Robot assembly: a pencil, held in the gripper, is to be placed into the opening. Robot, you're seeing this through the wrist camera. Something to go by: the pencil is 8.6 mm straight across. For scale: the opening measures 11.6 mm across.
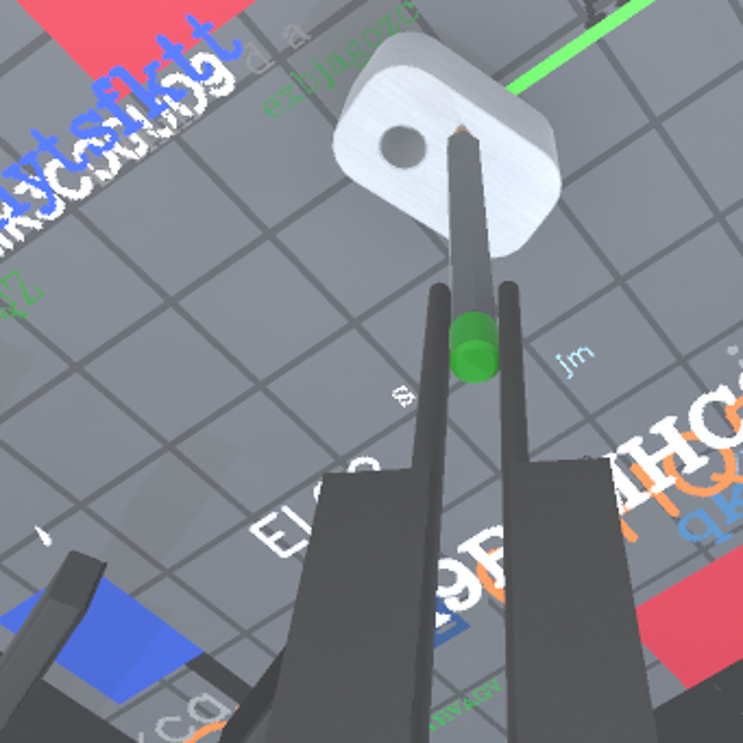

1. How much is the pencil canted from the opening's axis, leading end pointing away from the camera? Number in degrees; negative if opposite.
-1
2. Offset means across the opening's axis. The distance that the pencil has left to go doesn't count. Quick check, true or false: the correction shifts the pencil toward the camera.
False
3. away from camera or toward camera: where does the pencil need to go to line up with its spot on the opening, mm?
away from camera, 9.2 mm
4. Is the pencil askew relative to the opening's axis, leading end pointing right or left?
left
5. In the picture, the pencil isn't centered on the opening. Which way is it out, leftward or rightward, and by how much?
Rightward, 13.7 mm
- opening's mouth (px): (403, 148)
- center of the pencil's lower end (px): (461, 124)
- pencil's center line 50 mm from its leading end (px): (466, 204)
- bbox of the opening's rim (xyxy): [380, 126, 425, 169]
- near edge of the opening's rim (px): (405, 127)
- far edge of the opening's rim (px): (400, 169)
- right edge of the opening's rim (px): (425, 152)
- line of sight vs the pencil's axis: 20°
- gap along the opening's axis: 0.5 mm
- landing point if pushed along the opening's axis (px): (461, 123)
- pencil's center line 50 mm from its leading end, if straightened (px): (456, 197)
